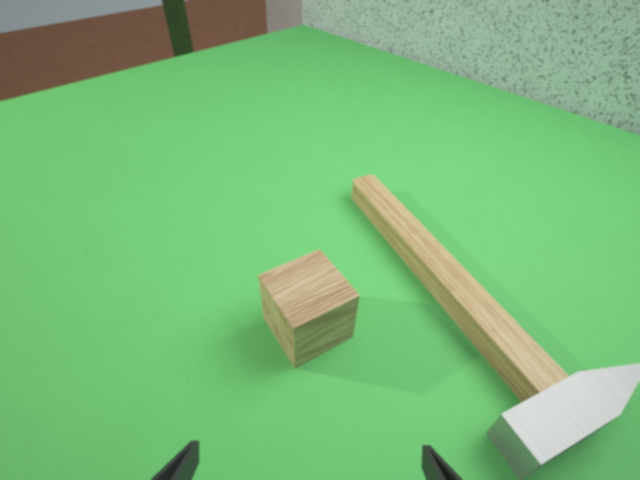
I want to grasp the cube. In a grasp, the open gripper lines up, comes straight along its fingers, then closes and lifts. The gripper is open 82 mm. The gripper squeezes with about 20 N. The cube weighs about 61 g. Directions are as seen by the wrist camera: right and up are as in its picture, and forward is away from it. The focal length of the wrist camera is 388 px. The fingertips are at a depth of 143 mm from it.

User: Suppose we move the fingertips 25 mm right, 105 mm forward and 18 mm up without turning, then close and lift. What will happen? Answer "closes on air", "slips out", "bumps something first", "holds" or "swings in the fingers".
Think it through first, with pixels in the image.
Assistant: Open fingertips: [289, 333] and [417, 336]
Their height above the table: 21 mm
Way in: a finger hits the cube at [288, 333].
Answer: bumps something first

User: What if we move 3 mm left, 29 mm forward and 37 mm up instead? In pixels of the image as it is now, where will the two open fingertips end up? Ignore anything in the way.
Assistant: [212, 331] and [397, 335]

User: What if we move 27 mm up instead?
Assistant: [199, 377] and [421, 382]

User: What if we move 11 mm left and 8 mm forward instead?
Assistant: [178, 440] and [388, 444]

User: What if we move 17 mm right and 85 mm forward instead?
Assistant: [273, 372] and [413, 375]

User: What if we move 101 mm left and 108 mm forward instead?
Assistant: [94, 360] and [221, 363]

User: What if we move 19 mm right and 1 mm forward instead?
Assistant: [252, 450] and [472, 454]

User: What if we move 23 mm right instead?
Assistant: [261, 451] and [483, 455]

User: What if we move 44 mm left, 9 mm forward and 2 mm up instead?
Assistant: [93, 435] and [303, 439]
